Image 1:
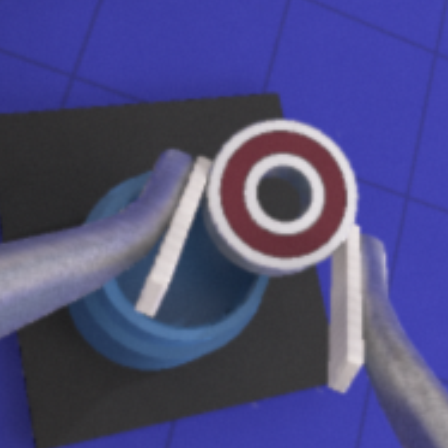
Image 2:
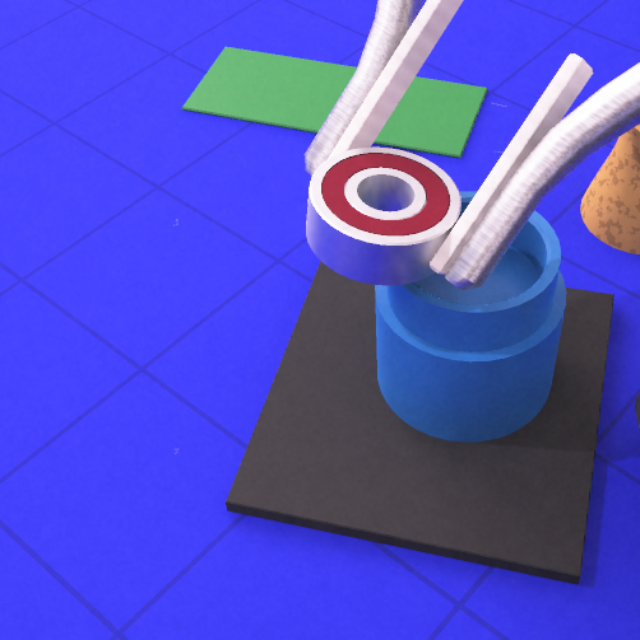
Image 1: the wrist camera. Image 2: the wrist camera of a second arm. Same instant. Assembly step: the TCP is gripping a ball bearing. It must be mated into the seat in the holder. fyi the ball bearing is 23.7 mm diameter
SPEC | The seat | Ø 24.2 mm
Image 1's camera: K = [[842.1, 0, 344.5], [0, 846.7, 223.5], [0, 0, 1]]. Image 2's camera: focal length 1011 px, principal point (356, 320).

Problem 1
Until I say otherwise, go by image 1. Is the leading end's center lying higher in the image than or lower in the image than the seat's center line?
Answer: higher

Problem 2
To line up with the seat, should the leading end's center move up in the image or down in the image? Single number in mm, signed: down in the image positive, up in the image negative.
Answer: +8.1

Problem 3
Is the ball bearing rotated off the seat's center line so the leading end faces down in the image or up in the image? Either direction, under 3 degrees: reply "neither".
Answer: up

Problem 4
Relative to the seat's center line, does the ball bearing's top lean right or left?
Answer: left

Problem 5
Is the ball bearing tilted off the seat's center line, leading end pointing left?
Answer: no

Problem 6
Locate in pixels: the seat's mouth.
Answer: (186, 251)

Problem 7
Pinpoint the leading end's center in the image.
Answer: (274, 203)

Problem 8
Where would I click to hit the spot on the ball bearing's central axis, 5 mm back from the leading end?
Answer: (280, 197)

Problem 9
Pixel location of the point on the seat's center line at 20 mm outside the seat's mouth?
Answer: (215, 221)

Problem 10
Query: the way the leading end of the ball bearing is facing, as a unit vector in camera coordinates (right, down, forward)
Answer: [-0.27, 0.15, 0.95]

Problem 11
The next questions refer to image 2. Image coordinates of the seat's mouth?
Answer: (473, 248)

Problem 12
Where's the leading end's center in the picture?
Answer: (379, 233)

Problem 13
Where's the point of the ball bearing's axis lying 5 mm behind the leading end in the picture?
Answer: (383, 210)

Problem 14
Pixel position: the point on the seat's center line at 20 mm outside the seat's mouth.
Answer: (480, 152)

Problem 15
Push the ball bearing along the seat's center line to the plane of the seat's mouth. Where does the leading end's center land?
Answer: (379, 255)

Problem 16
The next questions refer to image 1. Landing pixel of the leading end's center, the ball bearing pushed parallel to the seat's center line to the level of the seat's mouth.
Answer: (265, 210)

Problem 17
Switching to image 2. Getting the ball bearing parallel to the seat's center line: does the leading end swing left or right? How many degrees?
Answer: right, 8 degrees
